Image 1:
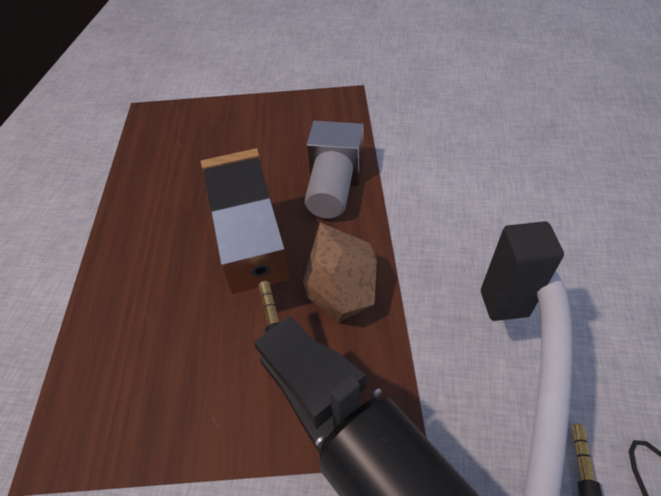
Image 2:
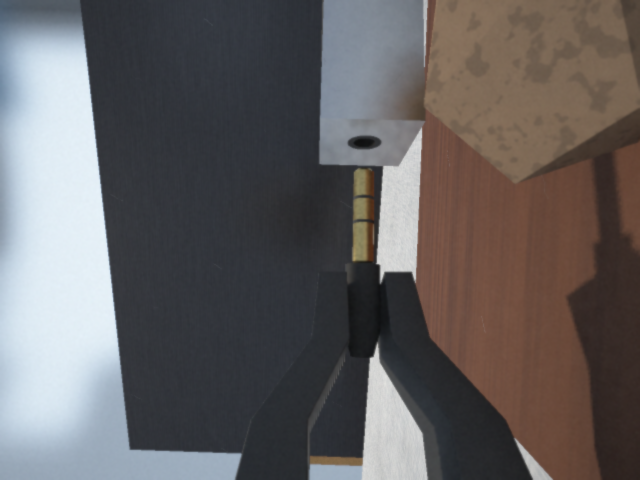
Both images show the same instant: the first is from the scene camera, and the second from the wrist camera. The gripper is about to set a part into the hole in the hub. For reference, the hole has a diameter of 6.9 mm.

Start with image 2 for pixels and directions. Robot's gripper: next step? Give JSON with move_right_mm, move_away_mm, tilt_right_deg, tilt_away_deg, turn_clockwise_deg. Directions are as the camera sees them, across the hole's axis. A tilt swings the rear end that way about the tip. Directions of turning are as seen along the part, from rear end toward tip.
{"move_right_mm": 0.0, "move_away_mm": -0.1, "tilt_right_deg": 0, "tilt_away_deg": 0, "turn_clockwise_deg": 0}

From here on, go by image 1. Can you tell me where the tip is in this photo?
(263, 283)

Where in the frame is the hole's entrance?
(260, 270)

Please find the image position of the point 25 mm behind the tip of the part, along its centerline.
(272, 320)

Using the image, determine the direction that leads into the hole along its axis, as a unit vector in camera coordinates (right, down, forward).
[-0.27, -0.74, 0.61]

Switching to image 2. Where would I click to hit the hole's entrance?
(364, 142)

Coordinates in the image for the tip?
(364, 170)

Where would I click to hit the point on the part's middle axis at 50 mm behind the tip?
(362, 332)

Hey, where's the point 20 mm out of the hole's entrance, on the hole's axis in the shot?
(363, 203)

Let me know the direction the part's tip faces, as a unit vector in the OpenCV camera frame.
[0.03, -0.99, 0.17]

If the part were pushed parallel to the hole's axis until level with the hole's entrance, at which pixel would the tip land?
(364, 142)

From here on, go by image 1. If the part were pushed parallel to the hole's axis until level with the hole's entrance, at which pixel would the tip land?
(260, 271)
